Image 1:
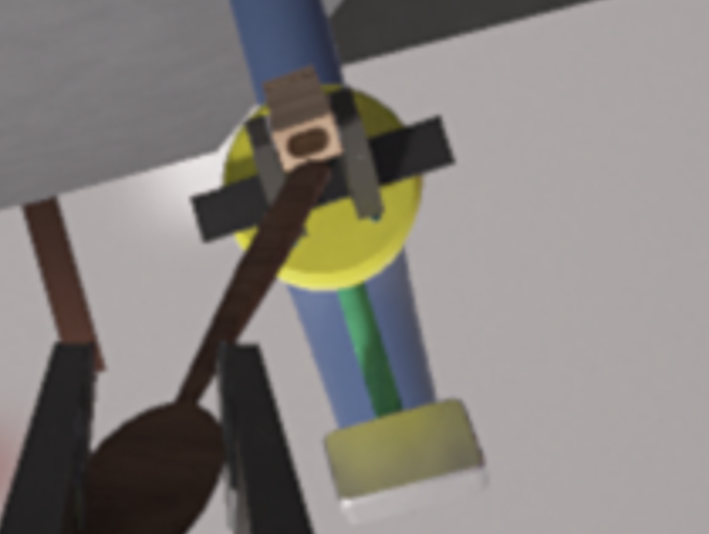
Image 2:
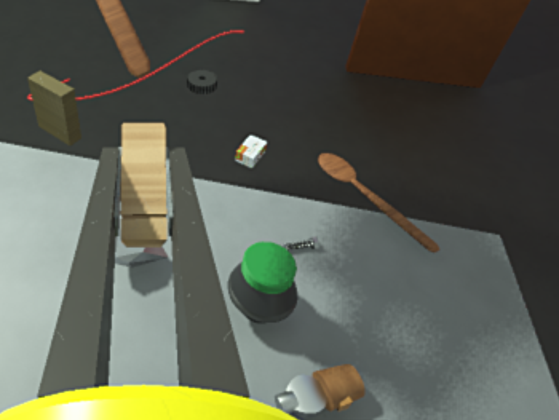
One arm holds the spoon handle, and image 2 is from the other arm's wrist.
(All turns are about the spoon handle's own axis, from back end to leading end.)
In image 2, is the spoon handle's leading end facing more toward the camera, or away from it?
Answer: Toward
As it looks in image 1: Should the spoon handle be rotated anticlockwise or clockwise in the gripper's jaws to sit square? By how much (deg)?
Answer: Clockwise, 17.9 deg
